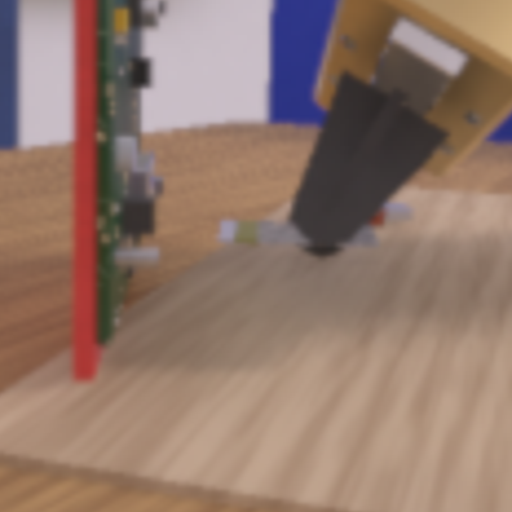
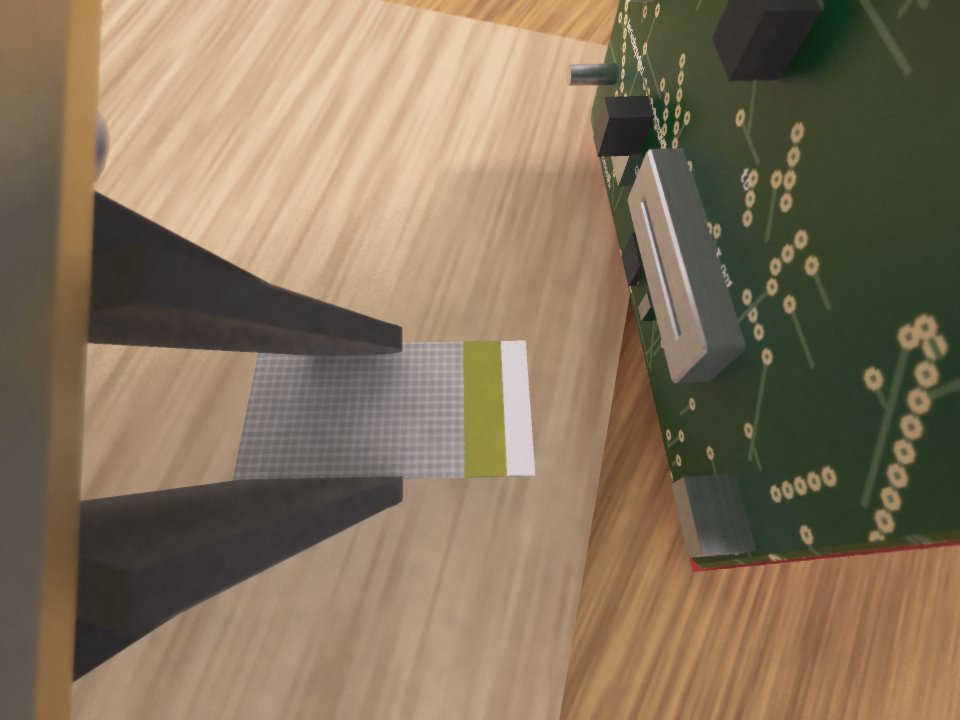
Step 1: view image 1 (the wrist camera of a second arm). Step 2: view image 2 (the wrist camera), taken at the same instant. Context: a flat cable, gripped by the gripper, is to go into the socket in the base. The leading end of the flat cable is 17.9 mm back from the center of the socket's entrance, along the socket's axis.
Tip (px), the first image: (220, 230)
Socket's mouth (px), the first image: (152, 180)
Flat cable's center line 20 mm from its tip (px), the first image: (294, 233)
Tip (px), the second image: (529, 404)
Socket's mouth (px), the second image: (659, 263)
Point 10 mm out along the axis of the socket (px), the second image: (588, 266)
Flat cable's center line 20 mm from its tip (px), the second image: (397, 406)
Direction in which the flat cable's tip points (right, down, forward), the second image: [1.00, -0.01, 0.04]
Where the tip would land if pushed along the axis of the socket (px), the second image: (644, 397)
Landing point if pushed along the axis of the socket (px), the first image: (154, 229)
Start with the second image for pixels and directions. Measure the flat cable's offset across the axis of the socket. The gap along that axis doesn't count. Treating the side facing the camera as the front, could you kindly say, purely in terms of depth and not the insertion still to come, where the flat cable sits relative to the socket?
Behind it
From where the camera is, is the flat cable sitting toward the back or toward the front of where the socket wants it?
back
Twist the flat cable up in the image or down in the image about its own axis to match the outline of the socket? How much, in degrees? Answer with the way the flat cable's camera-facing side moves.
3° down
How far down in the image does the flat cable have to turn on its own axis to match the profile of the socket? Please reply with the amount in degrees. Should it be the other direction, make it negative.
3
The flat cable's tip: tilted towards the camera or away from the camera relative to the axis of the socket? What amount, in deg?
2° towards
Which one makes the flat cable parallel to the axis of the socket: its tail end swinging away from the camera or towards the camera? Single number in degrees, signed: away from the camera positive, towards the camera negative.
-2
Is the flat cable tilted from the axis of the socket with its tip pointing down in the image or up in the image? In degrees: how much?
3° down
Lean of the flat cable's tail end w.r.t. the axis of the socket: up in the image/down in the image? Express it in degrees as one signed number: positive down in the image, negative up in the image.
-3
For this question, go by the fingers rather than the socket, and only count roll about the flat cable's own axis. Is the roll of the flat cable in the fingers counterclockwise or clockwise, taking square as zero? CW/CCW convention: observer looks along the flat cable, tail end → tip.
Counterclockwise
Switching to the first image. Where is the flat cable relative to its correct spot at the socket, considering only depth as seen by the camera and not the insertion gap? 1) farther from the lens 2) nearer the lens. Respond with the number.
1
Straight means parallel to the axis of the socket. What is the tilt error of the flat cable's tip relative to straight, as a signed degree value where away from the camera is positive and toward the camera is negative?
+3°
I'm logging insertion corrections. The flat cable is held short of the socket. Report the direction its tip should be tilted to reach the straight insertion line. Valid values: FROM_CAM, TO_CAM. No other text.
TO_CAM
